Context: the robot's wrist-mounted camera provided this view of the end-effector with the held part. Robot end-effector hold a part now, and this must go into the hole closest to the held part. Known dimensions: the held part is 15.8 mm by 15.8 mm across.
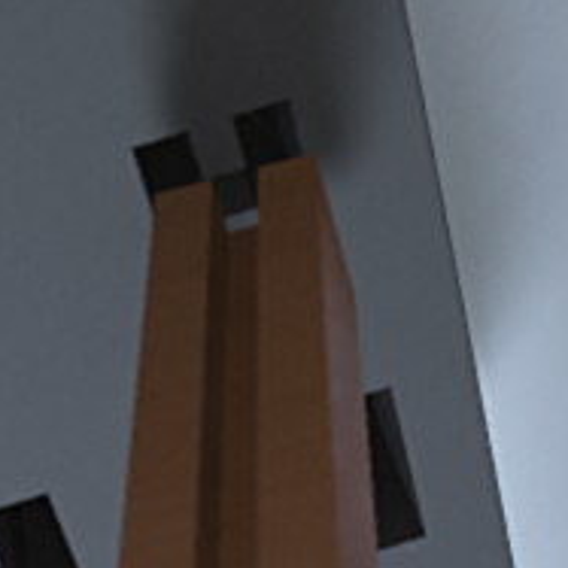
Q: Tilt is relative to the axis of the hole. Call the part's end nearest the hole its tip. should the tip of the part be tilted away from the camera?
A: no

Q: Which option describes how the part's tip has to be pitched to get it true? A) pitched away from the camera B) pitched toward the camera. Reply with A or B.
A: B

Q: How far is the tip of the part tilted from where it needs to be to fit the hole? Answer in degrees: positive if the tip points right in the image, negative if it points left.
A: +9°

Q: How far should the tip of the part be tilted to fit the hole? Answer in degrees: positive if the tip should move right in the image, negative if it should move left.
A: -9°

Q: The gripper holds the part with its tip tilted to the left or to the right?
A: The tip is tilted to the right.

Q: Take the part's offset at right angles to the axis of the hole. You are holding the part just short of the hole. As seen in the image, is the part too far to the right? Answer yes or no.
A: Yes

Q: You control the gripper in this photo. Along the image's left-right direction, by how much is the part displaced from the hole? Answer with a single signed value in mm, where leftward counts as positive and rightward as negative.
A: -0.9 mm

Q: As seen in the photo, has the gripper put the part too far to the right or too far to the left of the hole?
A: It has put it too far to the right.

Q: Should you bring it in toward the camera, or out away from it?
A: In toward the camera

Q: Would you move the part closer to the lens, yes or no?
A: Yes

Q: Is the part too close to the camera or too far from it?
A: Too far
